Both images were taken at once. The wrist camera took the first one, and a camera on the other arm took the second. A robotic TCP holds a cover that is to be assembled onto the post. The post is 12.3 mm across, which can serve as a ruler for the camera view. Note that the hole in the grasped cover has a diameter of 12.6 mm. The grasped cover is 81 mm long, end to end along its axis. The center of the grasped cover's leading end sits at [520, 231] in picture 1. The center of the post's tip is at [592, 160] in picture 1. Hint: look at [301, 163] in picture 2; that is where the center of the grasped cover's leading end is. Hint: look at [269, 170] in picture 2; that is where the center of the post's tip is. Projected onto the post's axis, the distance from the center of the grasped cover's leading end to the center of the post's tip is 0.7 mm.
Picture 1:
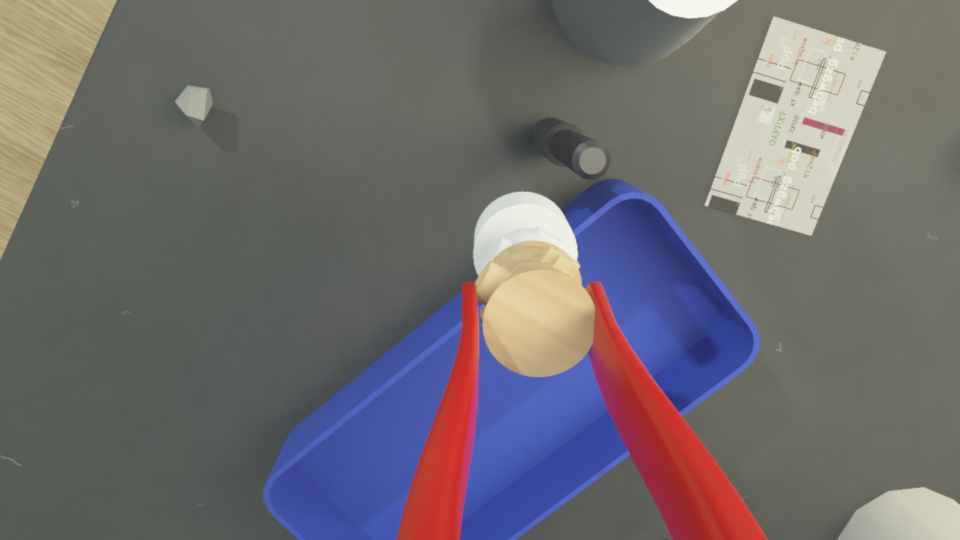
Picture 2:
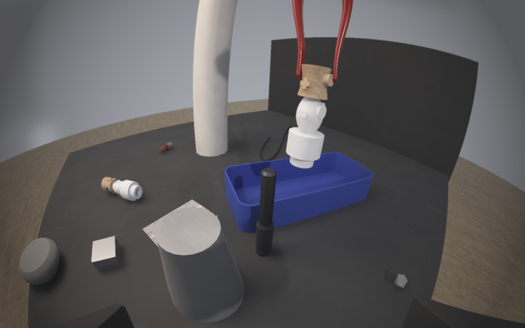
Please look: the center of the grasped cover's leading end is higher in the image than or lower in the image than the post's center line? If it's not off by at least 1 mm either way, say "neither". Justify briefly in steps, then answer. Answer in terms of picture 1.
Leading end at [520, 231], post at [592, 160]
Gap along the axis ≈ 0.7 mm
Pushed straight on, it lands at [520, 231]
Its miss has a component of 70.1 px toward the bottom of the picture
Scale that way ≈ 3.16 px/mm
Offset = 70.1 / 3.16 = 22.2 mm
So: lower

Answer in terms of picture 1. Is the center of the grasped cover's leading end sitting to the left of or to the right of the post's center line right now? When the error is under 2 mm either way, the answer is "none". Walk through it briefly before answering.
Leading end at [520, 231], post at [592, 160]
Gap along the axis ≈ 0.7 mm
Pushed straight on, it lands at [520, 231]
Its miss has a component of 70.3 px to the left
Scale that way ≈ 3.17 px/mm
Offset = 70.3 / 3.17 = 22.2 mm
So: left

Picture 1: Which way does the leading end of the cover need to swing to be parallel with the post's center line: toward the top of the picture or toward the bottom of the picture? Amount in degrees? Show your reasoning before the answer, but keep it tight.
Leading end at [520, 231]
50 mm back along its center line: [530, 279]
If it were straight, that would be at [538, 273]
The difference has a component of 6.3 px toward the bottom of the picture
At about 3.88 px/mm, that's 6.3 / 3.88 = 1.6 mm
Its back end leans asin(1.6 / 50) = 2° that way, so its leading end points toward the top of the picture
So: 2° down
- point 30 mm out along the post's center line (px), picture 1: [613, 172]
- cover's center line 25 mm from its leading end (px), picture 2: [306, 135]
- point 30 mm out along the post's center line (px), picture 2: [271, 133]
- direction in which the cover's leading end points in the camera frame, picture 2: [-0.09, 0.90, 0.43]
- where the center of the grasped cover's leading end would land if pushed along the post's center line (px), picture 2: [301, 163]
